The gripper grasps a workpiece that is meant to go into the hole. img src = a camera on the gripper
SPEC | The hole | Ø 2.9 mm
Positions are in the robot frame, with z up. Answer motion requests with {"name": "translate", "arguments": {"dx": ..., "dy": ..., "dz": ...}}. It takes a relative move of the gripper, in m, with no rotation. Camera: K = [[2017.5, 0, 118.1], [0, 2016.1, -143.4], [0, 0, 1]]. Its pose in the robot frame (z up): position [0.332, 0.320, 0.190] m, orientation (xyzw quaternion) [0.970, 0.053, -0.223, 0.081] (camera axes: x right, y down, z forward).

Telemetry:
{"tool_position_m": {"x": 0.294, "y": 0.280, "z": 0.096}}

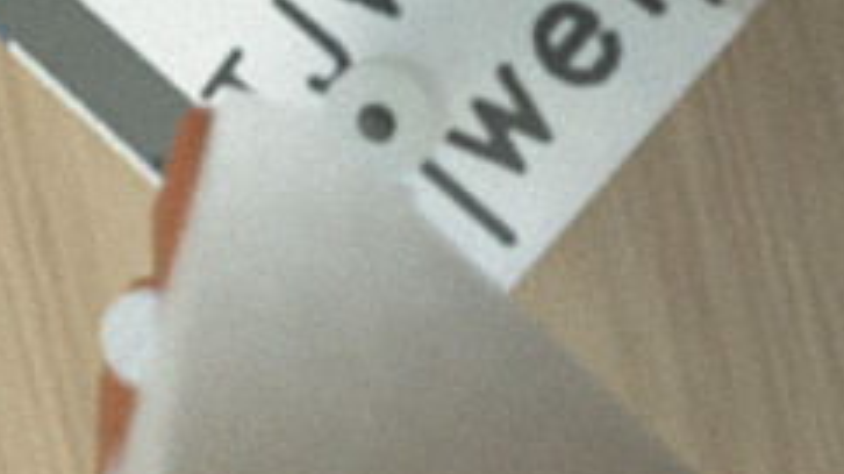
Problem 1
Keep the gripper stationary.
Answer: {"name": "translate", "arguments": {"dx": 0.000, "dy": 0.000, "dz": 0.000}}
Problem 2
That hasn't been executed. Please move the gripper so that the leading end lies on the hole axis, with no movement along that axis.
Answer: {"name": "translate", "arguments": {"dx": -0.004, "dy": 0.003, "dz": 0.000}}
